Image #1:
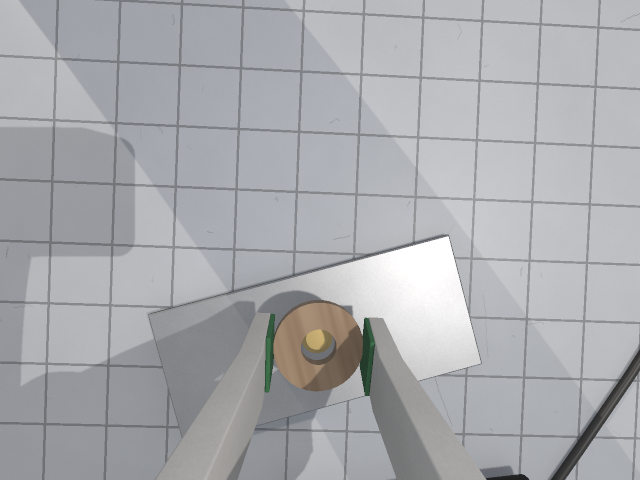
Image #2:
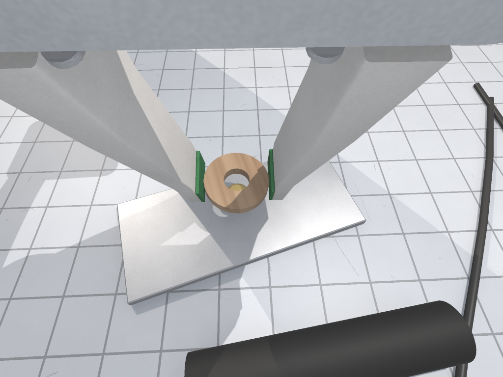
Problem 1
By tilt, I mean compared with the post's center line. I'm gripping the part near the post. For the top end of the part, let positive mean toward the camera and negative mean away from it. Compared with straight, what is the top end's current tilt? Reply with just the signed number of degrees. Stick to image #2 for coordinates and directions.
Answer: 3.4
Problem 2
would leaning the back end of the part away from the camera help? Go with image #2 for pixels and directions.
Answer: yes
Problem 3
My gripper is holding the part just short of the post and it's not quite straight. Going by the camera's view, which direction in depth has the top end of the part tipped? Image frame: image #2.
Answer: Toward the camera
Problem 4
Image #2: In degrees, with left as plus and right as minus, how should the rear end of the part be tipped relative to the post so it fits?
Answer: +3.9°
